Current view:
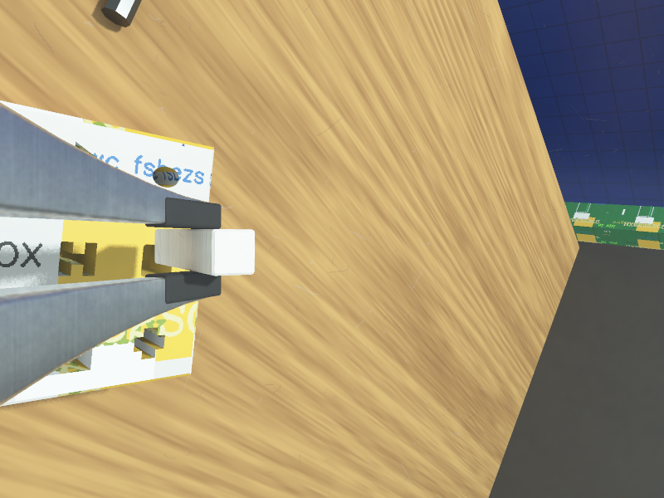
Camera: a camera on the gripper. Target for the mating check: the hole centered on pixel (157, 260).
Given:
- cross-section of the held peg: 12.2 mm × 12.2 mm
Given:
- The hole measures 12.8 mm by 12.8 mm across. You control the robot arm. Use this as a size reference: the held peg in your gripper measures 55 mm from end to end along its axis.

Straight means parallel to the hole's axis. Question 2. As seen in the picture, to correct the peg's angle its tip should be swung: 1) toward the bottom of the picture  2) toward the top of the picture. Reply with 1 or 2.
2
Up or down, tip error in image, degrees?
Down 2.0°
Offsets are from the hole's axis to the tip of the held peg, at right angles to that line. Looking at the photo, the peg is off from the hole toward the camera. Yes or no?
Yes
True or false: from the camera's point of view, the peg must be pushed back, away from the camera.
True
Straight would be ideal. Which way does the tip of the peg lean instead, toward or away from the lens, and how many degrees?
Away from the lens, 11.9°
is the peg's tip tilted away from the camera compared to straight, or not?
yes
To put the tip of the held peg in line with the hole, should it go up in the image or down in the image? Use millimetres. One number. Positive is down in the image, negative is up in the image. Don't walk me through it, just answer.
+7
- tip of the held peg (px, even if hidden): (171, 246)
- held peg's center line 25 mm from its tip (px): (195, 248)
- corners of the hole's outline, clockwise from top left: (143, 244), (174, 245), (170, 276), (140, 276)
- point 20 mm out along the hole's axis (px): (182, 268)
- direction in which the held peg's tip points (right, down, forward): [-0.57, -0.03, 0.82]
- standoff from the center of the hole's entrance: 24 mm
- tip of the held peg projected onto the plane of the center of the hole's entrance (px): (142, 239)
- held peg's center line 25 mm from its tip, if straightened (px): (209, 255)
